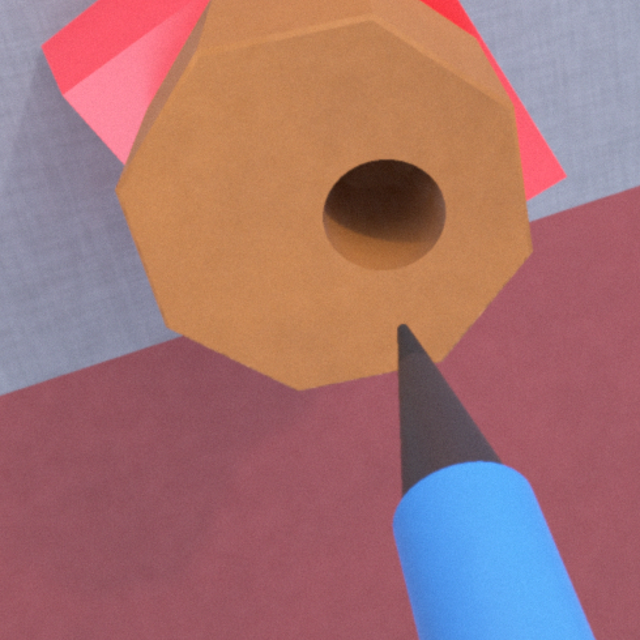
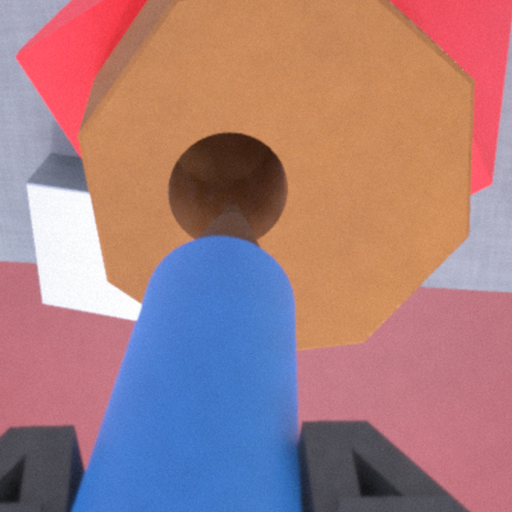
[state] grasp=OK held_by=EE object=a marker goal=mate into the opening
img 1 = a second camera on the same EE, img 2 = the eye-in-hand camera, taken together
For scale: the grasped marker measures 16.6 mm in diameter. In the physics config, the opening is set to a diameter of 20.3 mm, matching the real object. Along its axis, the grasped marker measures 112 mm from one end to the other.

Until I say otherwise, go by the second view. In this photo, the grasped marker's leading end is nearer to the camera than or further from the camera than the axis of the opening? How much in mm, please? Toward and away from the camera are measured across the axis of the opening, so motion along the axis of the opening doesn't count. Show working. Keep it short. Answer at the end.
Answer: The second view: leading end at (233, 209), opening at (227, 192)
The first view: leading end at (402, 328), opening at (384, 216)
Let g be the gap along the axis, d the offset away from the second view's camera, and s the offset to the right in the second view
s ≈ 0.6 mm
In the second view it looks 2.6 mm out along the axis: 0.35 g + 0.94 d = 2.6
In the first view it looks 16.5 mm out along the axis: 0.45 g - 0.89 d + 0.05 s = 16.5
Solving: g = 24.2 mm, d = -6.3 mm
Answer: nearer, 6.3 mm
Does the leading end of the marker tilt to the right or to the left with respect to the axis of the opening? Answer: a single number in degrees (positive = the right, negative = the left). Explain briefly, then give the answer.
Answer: Leading end at (233, 209)
50 mm back along its center line: (211, 363)
If it were straight, that would be at (259, 395)
The difference has a component of 43.2 px to the left
At about 10.14 px/mm, that's 43.2 / 10.14 = 4.3 mm
Its tail end leans asin(4.3 / 50) = 5° that way, so its leading end points to the right
Answer: 5
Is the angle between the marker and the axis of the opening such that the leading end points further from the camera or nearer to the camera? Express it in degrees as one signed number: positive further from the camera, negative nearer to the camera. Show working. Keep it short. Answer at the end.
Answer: If it were straight, the marker would be seen about 21° from end-on
It's seen about 17° from end-on
Its tail end leans 21 - 17 = 4° nearer to the camera, so its leading end points further from the camera
Answer: 4
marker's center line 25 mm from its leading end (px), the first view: (441, 447)
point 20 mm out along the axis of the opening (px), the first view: (395, 277)
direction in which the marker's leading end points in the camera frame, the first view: [-0.17, -0.55, 0.82]
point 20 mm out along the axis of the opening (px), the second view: (233, 238)
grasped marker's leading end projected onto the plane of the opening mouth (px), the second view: (226, 155)
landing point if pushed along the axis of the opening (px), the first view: (389, 249)
